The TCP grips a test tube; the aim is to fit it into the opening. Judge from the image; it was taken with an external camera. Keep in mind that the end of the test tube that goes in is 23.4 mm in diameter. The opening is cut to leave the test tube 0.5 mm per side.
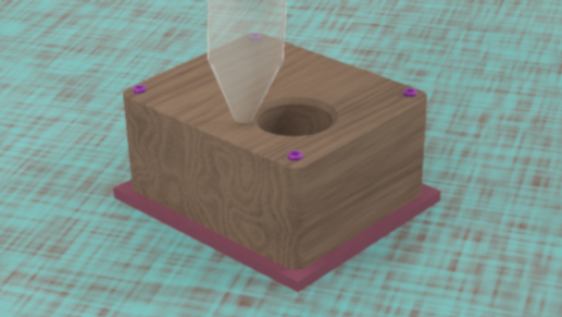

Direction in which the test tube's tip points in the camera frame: [-0.03, 0.80, 0.60]

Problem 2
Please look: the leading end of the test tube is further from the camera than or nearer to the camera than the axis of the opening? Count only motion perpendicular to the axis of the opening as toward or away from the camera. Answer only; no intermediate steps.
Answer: Nearer

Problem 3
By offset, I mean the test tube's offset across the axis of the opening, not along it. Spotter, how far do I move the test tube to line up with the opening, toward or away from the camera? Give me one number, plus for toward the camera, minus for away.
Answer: -5 mm
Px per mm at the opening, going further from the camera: 1.4
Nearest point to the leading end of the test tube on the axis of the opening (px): x=294, y=110
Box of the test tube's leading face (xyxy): [234, 114, 252, 123]
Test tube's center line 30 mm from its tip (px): x=246, y=30

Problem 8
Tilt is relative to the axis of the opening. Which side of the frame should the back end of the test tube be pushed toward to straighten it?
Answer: Left

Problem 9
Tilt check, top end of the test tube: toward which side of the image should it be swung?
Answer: Left
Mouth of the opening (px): x=295, y=116
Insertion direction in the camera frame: [0.03, 0.81, 0.59]
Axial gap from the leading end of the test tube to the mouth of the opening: 2 mm
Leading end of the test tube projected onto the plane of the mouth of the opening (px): x=243, y=124
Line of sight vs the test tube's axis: 62.1°
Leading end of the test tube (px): x=243, y=118
